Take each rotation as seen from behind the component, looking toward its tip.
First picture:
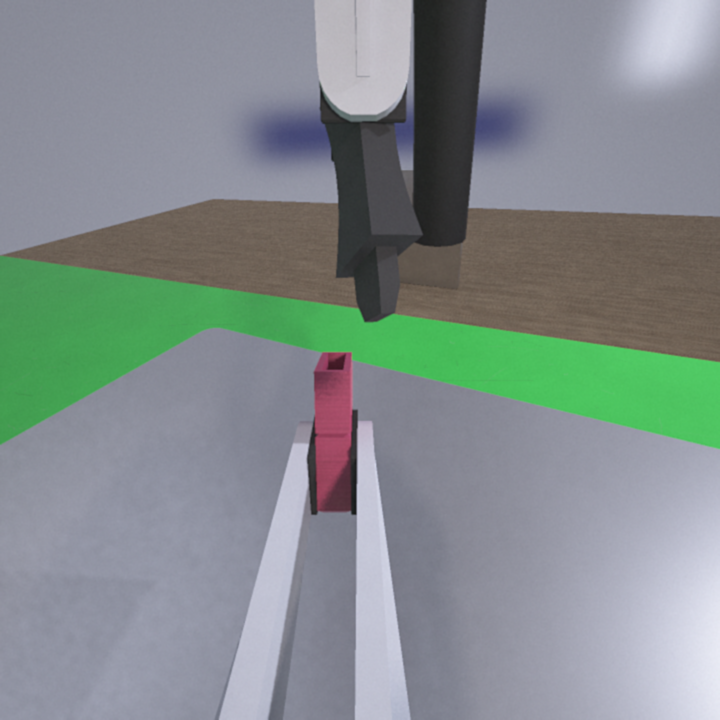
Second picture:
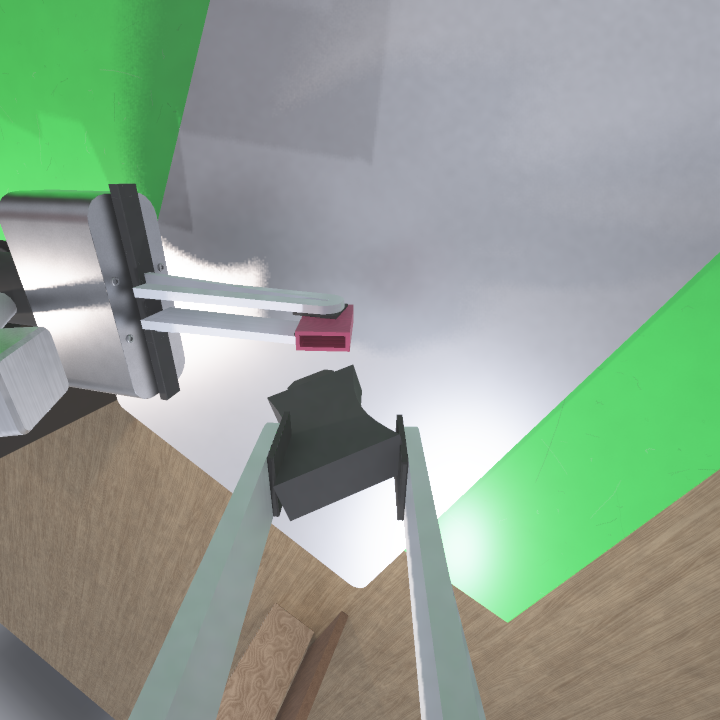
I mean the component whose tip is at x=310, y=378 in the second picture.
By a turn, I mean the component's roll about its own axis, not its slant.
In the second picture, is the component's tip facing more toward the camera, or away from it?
away
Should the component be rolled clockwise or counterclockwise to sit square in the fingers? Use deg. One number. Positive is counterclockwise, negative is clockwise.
-18
